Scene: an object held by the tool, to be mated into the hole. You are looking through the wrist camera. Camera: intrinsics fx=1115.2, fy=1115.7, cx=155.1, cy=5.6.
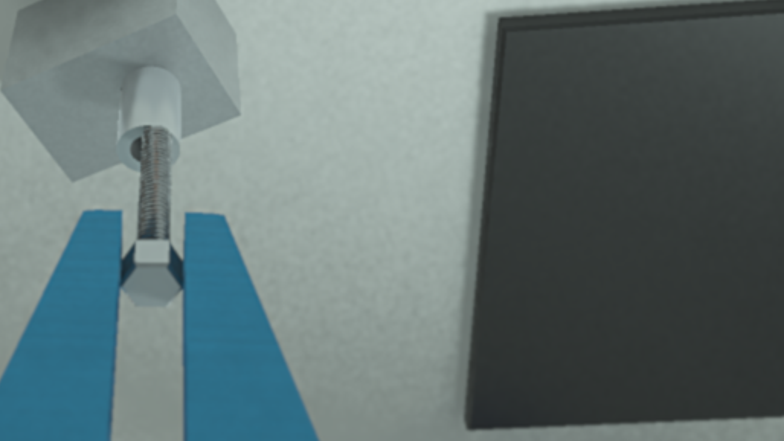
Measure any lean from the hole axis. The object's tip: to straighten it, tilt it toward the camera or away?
Toward, by 6°.

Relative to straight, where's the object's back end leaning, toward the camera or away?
It's leaning toward the camera.

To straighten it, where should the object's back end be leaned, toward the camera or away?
It should be leaned away from the camera.

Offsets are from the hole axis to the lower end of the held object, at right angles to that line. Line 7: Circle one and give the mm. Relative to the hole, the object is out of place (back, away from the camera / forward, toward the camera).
Forward, toward the camera, 2.5 mm

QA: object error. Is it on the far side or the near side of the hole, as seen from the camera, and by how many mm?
Near side, 2.5 mm

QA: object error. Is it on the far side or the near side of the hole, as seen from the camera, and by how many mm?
Near side, 2.5 mm

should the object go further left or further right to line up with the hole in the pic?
further left
